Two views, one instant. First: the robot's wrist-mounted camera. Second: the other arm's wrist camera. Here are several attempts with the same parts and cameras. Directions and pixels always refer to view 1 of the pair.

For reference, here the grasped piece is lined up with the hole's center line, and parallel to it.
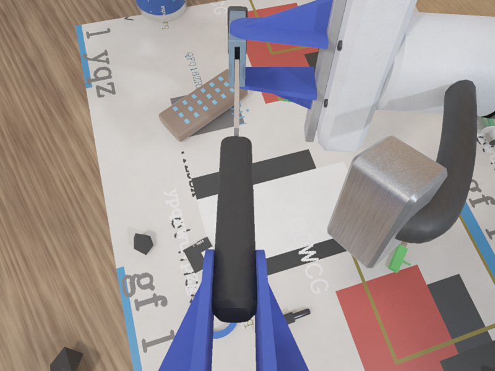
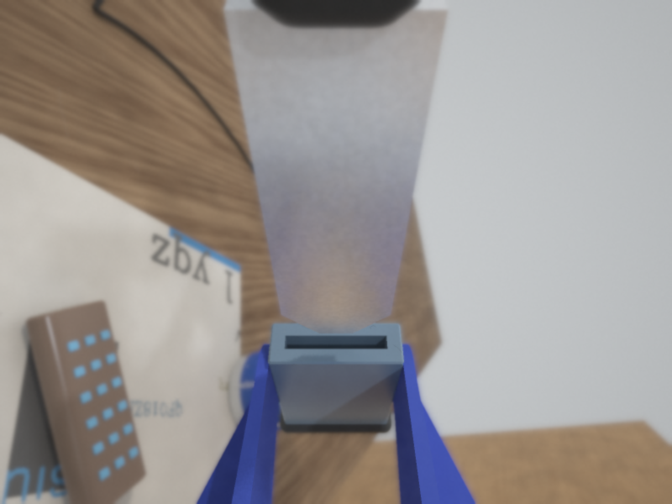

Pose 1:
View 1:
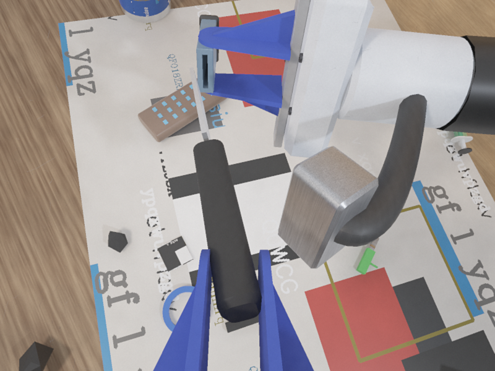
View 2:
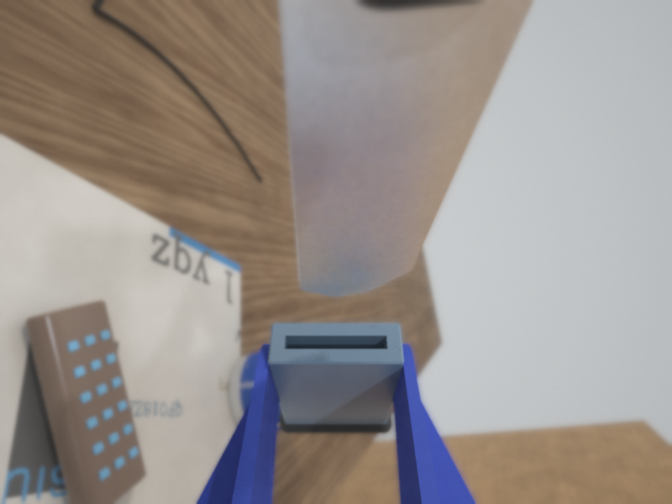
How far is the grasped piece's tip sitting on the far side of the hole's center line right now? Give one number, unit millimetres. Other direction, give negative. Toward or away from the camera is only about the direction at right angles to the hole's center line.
-2.4

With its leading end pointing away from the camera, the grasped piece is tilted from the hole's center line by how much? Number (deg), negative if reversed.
+4
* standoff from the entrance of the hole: 11.6 mm
